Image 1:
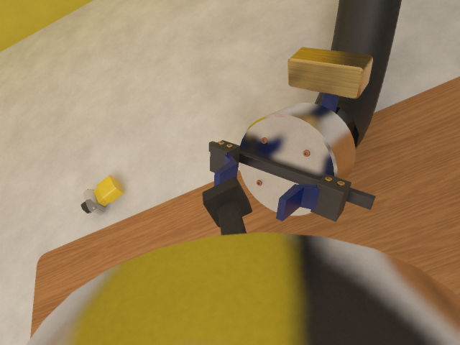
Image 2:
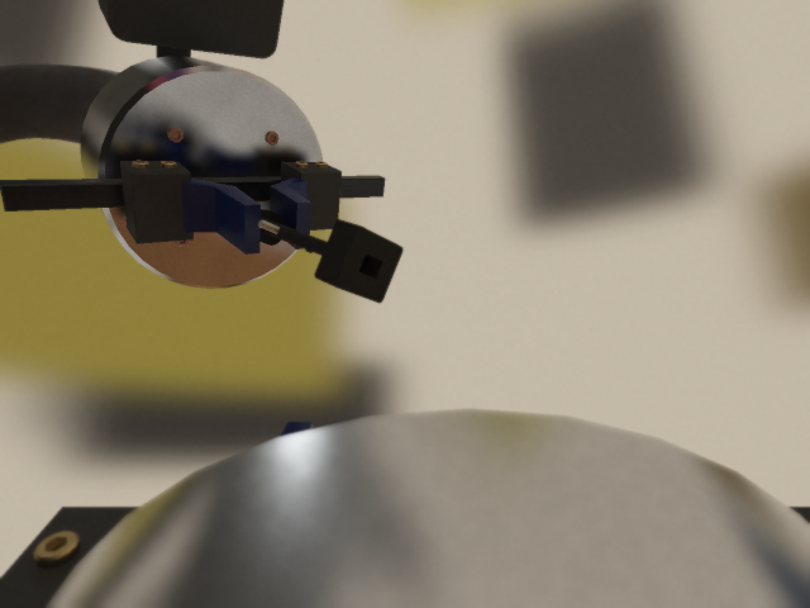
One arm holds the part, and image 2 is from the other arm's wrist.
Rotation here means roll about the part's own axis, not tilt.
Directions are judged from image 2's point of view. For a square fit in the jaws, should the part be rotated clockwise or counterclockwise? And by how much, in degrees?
counterclockwise, 25.9 deg
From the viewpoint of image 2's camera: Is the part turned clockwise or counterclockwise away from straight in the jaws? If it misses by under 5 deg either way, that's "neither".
clockwise
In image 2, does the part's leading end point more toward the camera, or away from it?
toward
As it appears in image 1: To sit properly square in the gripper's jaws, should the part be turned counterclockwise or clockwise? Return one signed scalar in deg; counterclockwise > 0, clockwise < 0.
-25.9
